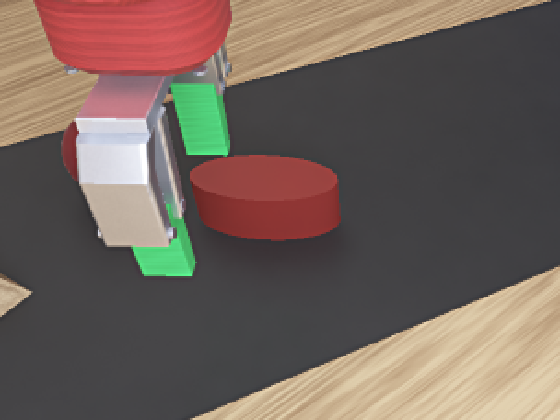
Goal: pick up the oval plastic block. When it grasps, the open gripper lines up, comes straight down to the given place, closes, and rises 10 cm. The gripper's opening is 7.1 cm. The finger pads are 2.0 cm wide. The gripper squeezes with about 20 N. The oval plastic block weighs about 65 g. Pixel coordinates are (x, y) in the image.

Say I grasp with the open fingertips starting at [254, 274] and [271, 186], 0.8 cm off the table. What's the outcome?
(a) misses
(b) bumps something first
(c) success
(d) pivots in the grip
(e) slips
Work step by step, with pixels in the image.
Way in: a finger hits the oval plastic block at [250, 158].
Answer: b
